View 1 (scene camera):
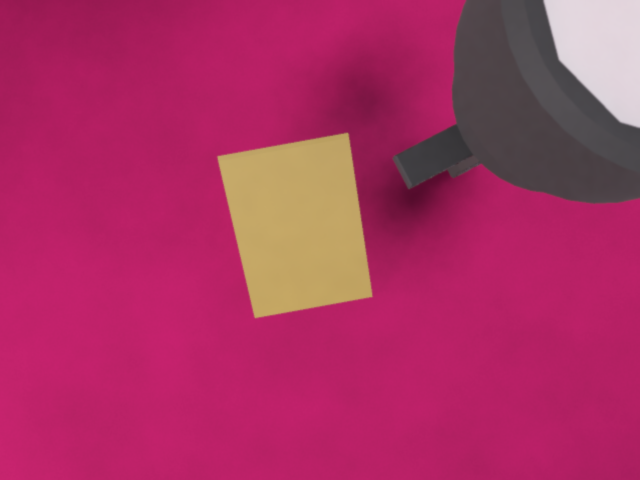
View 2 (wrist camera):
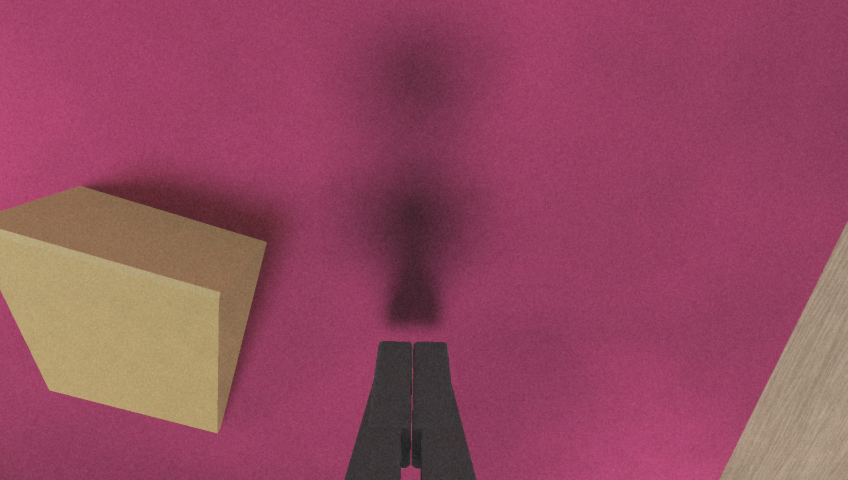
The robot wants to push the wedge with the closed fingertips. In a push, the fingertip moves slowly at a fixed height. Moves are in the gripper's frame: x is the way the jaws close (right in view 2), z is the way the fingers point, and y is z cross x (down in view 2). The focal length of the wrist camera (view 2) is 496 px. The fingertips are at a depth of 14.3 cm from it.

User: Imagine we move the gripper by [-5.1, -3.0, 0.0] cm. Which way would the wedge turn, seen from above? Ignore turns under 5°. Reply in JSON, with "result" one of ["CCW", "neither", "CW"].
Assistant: {"result": "CCW"}

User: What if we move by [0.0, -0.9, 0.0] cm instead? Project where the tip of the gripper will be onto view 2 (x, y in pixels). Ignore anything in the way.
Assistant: [413, 330]
